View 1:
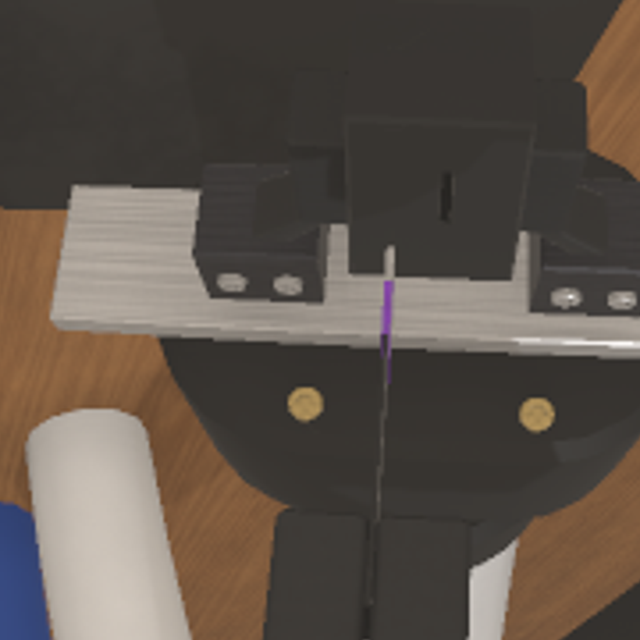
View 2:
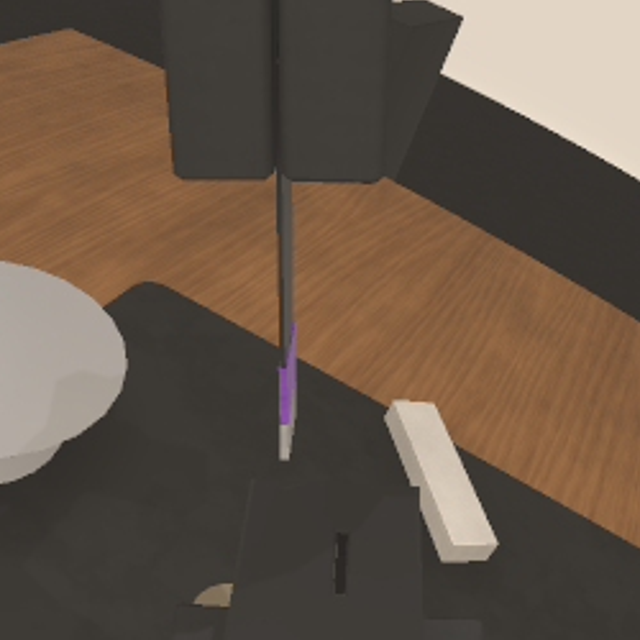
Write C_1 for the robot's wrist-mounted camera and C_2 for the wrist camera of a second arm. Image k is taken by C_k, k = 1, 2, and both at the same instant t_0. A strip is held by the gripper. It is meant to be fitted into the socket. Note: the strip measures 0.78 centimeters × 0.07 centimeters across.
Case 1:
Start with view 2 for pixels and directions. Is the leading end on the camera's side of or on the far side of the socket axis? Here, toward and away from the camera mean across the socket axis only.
Far side

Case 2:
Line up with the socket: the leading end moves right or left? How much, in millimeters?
Right, 5.0 mm

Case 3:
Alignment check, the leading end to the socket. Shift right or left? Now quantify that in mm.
Right, 5.0 mm

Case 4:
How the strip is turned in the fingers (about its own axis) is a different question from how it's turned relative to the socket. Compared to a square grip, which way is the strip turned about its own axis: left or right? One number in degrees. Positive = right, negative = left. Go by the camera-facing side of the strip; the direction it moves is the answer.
0

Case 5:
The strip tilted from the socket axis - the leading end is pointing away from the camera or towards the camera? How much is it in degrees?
Towards, 4°

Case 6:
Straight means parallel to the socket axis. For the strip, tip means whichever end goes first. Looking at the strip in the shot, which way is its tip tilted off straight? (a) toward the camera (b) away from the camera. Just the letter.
a

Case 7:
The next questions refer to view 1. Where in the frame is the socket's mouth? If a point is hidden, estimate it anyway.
x=446, y=199

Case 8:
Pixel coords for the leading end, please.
x=390, y=273

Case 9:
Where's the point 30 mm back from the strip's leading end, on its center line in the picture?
x=371, y=561

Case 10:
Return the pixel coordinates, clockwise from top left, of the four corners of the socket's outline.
x=442, y=173, x=454, y=174, x=450, y=223, x=439, y=223

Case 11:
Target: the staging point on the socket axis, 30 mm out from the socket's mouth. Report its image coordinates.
x=439, y=456

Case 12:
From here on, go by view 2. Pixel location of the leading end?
x=288, y=433

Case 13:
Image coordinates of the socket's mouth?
x=340, y=561

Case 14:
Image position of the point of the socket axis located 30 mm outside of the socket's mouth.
x=347, y=312

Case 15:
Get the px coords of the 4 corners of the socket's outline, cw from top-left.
x=336, y=531, x=347, y=531, x=344, y=593, x=332, y=593

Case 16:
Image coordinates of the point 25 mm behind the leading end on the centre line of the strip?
x=284, y=182

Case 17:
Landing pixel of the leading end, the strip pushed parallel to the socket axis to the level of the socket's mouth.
x=292, y=526

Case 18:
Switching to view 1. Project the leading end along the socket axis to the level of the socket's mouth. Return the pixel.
x=396, y=169

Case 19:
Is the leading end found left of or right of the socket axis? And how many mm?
Left, 5.3 mm

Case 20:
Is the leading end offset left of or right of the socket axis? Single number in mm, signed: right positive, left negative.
-5.3
